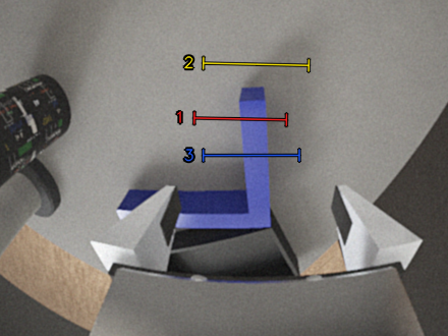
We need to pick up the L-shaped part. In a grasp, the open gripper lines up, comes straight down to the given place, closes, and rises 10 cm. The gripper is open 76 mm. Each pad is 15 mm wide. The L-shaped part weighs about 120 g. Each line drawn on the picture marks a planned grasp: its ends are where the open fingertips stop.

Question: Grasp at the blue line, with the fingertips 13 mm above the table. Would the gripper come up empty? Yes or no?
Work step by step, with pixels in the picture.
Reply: Open fingertips: (203, 155) and (299, 155)
Way in: clear.
The fingers overlap it by 19 mm from their tips.
Width at the pads: 17 mm
Once gripped, the pads press on it head-on.
Weight: about 120 g
Center of mass: (215, 189), 46 mm horizontally from the middle of where it's gripped
The pads can hold that.
Answer: No
